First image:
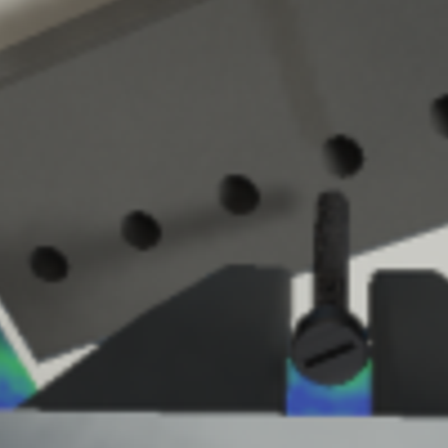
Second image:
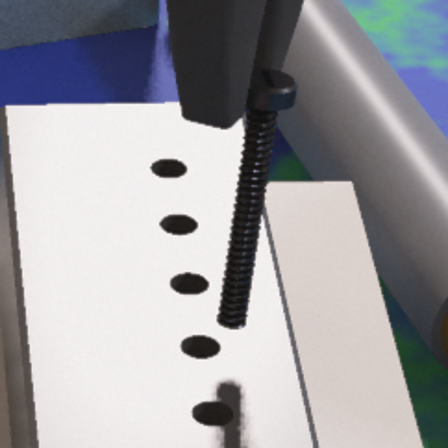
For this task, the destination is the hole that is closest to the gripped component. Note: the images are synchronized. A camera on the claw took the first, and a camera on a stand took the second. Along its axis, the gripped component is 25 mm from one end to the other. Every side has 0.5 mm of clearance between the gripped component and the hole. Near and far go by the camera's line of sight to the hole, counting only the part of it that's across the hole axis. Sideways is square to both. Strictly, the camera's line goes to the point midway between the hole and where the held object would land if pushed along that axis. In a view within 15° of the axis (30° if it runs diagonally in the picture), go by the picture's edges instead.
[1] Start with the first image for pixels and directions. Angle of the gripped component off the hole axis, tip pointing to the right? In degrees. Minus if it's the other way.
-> -10
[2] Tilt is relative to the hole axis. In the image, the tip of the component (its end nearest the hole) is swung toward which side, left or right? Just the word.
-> left
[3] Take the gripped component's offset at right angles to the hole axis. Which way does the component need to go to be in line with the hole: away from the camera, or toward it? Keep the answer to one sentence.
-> It needs to go toward the camera.
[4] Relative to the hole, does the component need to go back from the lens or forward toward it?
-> Forward toward the lens, 3 mm.
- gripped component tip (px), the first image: (332, 204)
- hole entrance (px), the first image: (341, 156)
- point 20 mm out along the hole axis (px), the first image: (291, 253)
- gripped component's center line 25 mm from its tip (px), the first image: (329, 351)
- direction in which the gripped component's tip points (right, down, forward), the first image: [-0.01, -0.54, 0.84]
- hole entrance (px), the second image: (200, 346)
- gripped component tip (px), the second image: (231, 323)
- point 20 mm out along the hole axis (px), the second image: (211, 174)
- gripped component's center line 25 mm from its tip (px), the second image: (267, 82)
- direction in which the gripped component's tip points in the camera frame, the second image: [-0.10, 0.90, 0.42]
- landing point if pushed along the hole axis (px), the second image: (228, 354)
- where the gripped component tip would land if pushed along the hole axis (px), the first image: (340, 187)
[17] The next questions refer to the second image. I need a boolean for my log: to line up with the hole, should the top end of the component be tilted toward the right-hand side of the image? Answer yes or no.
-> no
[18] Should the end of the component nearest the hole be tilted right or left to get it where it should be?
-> right
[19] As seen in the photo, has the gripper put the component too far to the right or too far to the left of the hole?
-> It has put it too far to the right.
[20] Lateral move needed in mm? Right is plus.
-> -3 mm
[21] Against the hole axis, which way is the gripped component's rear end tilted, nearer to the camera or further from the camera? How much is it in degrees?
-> further, 10°
